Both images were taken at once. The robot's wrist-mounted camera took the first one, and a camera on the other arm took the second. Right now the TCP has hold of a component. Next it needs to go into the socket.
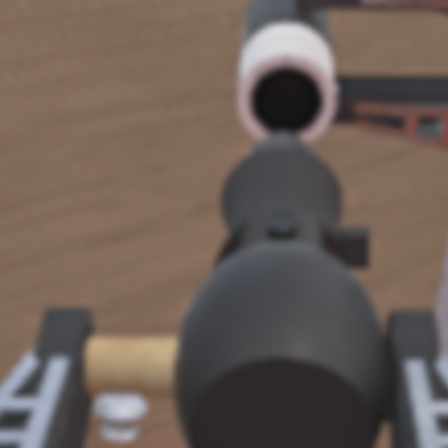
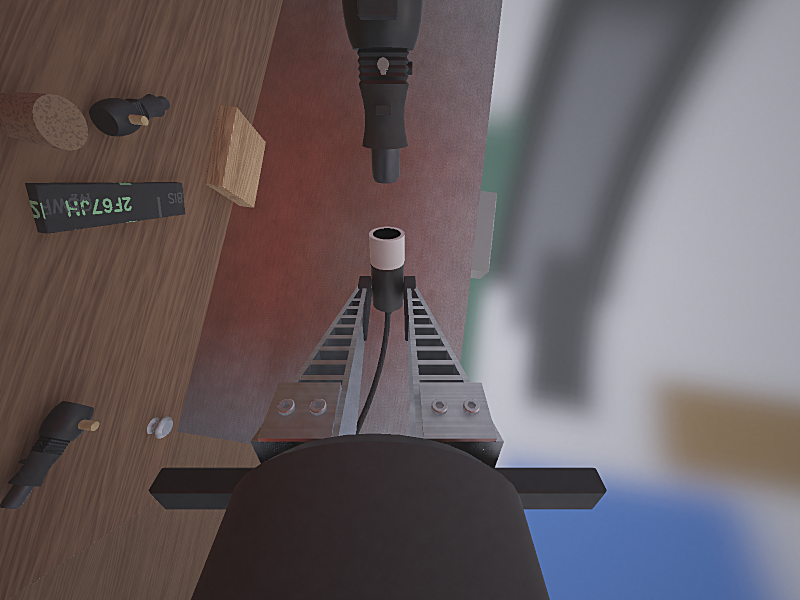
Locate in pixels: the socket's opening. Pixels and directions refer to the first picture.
(286, 101)

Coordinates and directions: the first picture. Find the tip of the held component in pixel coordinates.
(282, 163)

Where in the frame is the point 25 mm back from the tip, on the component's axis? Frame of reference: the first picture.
(281, 244)

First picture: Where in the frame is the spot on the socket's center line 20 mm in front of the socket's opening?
(286, 153)

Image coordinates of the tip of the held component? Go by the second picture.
(385, 180)

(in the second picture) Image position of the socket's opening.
(386, 233)

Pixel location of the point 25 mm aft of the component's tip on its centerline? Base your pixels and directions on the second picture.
(384, 110)

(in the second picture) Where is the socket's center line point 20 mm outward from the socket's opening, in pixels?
(385, 188)

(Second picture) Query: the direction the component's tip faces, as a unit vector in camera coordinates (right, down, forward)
[0.00, 0.83, 0.56]

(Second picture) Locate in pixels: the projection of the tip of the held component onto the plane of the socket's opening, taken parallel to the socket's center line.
(386, 232)

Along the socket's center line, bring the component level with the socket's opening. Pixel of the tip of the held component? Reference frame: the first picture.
(282, 101)

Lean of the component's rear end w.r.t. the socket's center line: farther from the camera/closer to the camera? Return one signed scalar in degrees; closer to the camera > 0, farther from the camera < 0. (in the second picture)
0
